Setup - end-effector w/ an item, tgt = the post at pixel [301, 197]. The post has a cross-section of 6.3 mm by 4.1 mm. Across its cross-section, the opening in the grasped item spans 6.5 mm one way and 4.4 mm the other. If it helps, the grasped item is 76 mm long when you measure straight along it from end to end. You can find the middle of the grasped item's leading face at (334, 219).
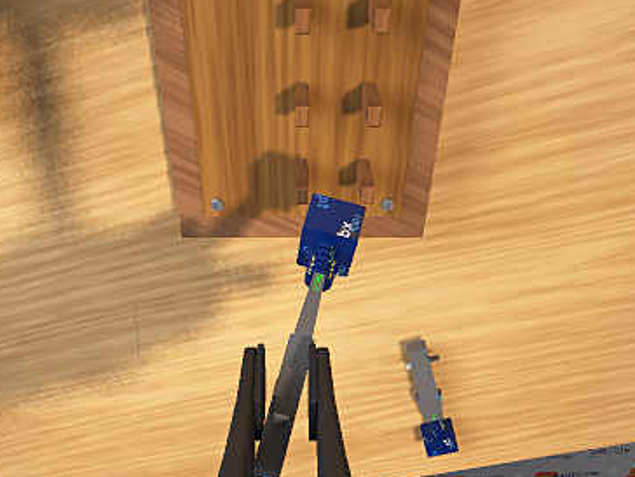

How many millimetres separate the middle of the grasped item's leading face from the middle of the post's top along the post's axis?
28.3 mm
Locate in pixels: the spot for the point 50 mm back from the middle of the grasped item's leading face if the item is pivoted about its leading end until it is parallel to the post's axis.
(345, 330)
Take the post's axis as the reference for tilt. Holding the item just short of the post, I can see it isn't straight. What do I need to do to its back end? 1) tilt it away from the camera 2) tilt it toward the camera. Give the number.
2
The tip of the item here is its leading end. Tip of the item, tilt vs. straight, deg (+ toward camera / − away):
19°
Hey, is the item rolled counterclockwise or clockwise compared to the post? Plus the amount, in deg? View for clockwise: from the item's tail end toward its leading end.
Clockwise, 8°
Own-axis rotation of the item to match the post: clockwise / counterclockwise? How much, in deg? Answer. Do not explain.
Counterclockwise, 8°
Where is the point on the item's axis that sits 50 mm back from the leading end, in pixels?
(293, 373)
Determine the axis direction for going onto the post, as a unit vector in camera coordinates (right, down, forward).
[0.00, -0.67, 0.74]
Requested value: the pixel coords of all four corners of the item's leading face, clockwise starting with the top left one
(312, 191), (367, 205), (354, 245), (305, 232)
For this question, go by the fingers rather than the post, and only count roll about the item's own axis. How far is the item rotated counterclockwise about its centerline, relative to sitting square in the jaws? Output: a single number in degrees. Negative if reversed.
-6
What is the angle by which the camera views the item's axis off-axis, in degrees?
49°
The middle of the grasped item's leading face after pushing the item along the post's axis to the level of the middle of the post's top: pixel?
(330, 176)
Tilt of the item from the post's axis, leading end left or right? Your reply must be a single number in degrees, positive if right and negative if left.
15
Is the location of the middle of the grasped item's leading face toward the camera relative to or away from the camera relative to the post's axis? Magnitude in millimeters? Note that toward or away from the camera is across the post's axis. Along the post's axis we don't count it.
Toward, 6.5 mm
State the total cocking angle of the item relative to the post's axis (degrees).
24°
